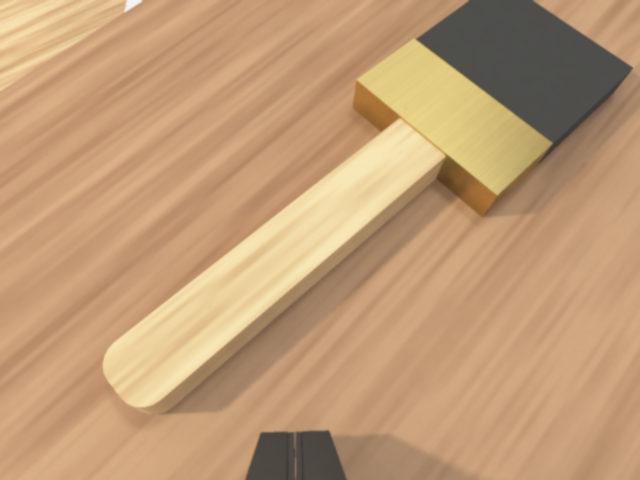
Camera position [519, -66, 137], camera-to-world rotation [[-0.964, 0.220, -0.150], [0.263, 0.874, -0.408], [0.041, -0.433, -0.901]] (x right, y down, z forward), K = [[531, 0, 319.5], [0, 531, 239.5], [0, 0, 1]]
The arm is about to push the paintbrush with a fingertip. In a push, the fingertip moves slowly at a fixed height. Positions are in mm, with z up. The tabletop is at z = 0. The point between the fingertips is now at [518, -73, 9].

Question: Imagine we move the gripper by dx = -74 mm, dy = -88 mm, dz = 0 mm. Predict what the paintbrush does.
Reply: It slides along with almost no turn.

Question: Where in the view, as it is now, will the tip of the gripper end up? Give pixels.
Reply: [456, 97]

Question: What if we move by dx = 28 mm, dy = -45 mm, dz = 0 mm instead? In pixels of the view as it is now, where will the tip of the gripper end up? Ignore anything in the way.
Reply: [140, 302]

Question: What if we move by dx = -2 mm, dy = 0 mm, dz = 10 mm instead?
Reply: [302, 454]

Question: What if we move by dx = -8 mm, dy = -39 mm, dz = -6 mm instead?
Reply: [287, 299]
